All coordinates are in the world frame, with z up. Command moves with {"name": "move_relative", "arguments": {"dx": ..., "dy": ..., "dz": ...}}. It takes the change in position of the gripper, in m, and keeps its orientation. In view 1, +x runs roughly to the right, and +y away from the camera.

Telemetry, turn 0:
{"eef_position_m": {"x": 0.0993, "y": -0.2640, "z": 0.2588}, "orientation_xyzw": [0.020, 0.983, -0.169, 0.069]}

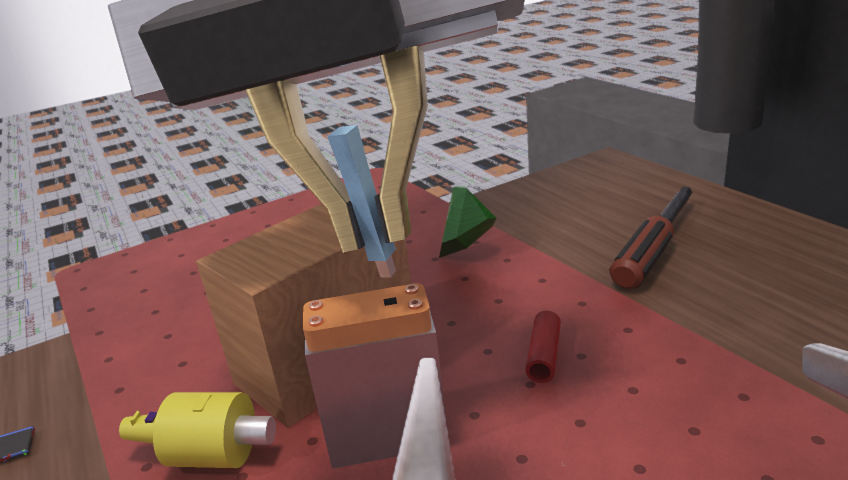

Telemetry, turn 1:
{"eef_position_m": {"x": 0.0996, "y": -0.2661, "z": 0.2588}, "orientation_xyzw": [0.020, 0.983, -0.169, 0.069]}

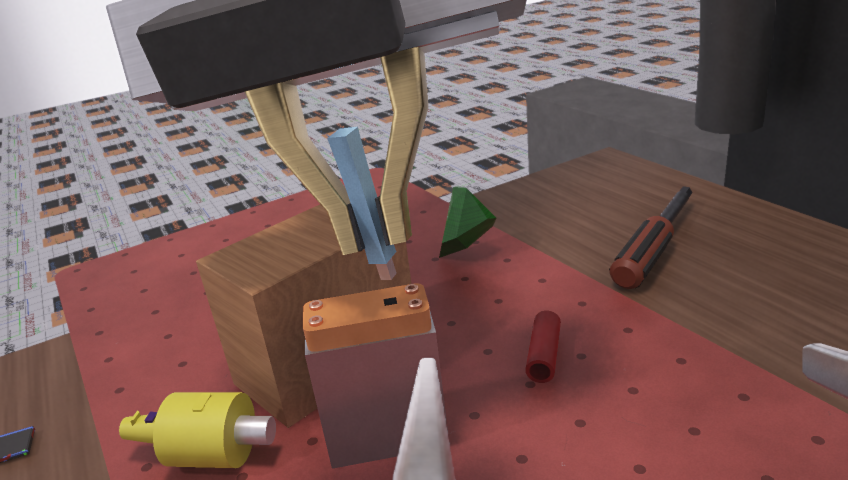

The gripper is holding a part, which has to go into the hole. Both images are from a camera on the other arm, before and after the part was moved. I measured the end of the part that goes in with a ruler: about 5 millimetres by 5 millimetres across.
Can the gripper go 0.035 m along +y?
{"name": "move_relative", "arguments": {"dx": 0.0000, "dy": 0.0350, "dz": 0.0000}}
